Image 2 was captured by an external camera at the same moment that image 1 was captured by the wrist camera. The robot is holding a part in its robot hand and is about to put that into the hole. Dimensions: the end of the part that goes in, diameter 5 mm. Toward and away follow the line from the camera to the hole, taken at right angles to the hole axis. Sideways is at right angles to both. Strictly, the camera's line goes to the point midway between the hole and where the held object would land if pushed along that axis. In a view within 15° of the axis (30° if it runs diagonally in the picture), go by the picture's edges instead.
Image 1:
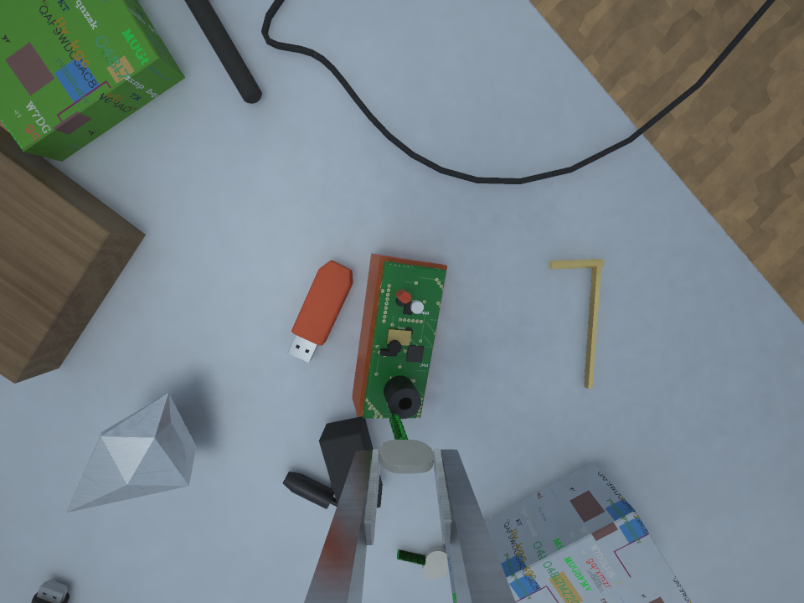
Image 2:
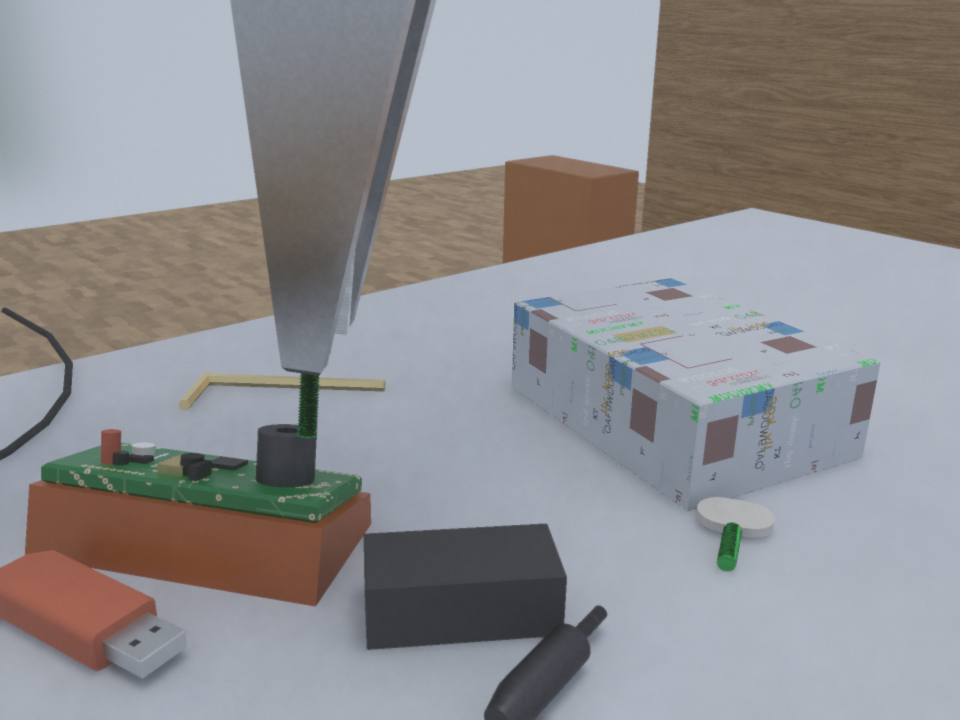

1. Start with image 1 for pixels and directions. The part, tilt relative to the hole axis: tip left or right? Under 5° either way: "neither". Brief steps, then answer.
Tip at [394, 418]
30 mm back along its center line: [410, 467]
If it were straight, that would be at [413, 467]
The difference has a component of 2.3 px left
At about 2.93 px/mm, that's 2.3 / 2.93 = 0.8 mm
Its back end leans asin(0.8 / 30) = 2° that way, so its tip points right
Answer: neither
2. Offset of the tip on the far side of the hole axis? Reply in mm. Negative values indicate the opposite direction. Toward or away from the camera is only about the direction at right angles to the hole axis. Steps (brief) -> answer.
Image 1: tip at [394, 418], hole at [405, 403]
Image 2: tip at [307, 435], hole at [287, 430]
Let g be the gap along the axis, d the offset away from image 1's camera, and s the offset to the right in image 1
s ≈ -6.8 mm
In image 1 it looks 3.4 mm out along the axis: 0.55 g + 0.83 d + 0.04 s = 3.4
In image 2 it looks -1.2 mm out along the axis: 0.98 g + 0.02 d + 0.22 s = -1.2
Solving: g = 0.2 mm, d = 4.3 mm
Answer: +4.3
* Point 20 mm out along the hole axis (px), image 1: [418, 431]
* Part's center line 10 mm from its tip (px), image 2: [308, 396]
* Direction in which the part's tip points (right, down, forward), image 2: [-0.07, 0.98, 0.16]
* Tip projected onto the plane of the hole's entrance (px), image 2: [307, 436]
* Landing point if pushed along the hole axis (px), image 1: [394, 418]
